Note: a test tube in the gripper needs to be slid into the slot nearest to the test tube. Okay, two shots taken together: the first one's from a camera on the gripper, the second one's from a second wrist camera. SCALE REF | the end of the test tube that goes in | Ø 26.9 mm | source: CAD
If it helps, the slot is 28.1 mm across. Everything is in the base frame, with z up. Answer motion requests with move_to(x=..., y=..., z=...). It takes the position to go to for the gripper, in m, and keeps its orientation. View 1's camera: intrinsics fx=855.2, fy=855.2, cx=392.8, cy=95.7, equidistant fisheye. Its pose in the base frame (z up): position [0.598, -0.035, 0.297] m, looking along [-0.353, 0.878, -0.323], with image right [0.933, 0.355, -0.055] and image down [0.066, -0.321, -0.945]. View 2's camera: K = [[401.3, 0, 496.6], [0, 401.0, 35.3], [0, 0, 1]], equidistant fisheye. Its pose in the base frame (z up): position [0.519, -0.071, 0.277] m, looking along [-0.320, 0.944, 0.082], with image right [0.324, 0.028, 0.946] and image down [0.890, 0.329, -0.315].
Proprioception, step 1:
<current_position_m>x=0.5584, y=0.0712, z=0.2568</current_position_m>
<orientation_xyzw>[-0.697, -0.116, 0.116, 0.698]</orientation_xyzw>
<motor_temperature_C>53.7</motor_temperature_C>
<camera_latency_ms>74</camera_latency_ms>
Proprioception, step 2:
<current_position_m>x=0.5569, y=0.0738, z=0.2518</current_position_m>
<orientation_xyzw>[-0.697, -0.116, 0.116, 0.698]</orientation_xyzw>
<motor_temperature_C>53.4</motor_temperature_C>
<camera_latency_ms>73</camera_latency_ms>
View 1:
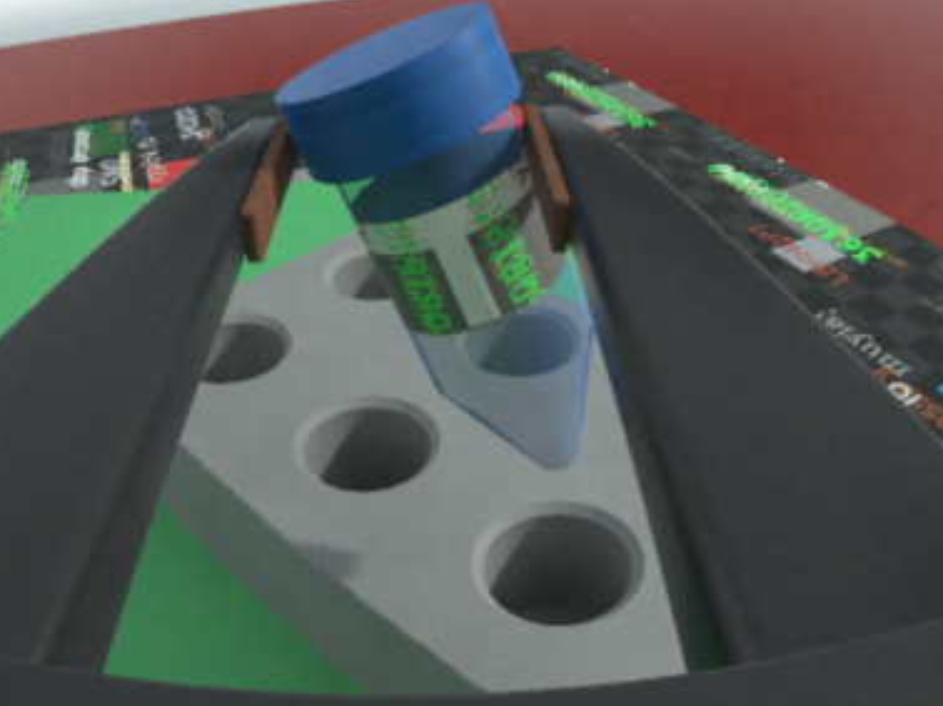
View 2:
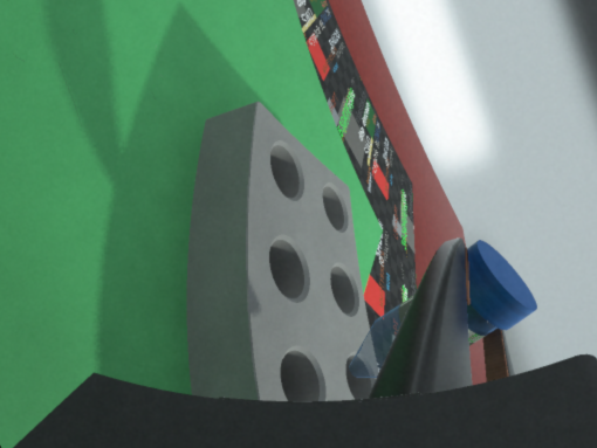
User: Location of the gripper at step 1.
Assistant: x=0.5584, y=0.0712, z=0.2568

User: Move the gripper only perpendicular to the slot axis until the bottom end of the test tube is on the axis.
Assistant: move_to(x=0.5589, y=0.0703, z=0.2518)
